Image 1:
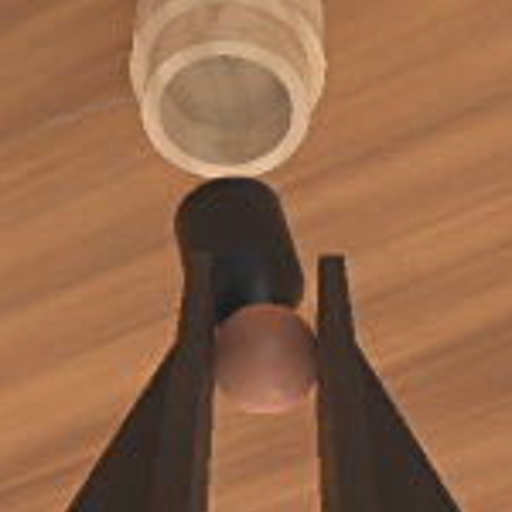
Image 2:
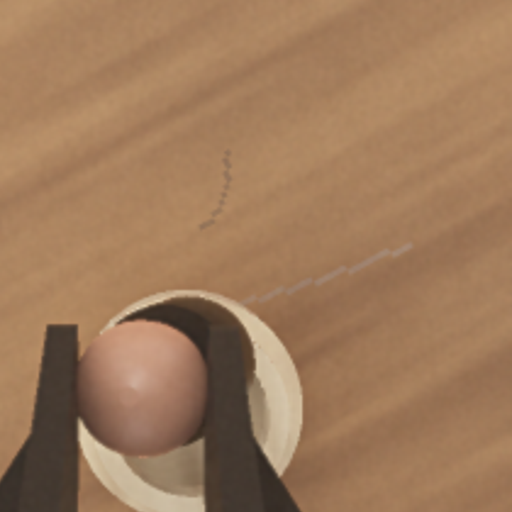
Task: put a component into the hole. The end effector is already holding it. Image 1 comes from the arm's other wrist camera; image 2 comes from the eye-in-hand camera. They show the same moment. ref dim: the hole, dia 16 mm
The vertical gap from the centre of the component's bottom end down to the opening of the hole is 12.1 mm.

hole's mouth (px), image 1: [225, 111]
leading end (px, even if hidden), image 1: [227, 218]
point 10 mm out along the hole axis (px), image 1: [223, 161]
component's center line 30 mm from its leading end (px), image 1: [274, 392]
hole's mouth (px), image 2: [190, 418]
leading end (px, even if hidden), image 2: [189, 362]
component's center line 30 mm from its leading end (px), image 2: [130, 395]
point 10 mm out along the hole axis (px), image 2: [193, 430]
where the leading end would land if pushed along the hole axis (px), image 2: [186, 353]
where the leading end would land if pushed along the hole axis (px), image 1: [230, 157]
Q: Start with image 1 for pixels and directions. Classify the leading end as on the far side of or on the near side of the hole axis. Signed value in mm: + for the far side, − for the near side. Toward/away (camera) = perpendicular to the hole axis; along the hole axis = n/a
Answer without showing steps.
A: 7
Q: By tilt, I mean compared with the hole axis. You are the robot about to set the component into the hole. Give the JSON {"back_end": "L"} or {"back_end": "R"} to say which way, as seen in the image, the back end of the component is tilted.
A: {"back_end": "R"}
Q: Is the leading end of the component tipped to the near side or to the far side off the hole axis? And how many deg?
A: far side, 1°
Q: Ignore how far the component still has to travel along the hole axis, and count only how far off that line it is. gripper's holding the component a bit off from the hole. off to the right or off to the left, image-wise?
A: to the right
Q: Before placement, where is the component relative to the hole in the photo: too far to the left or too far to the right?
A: It's too far to the right.
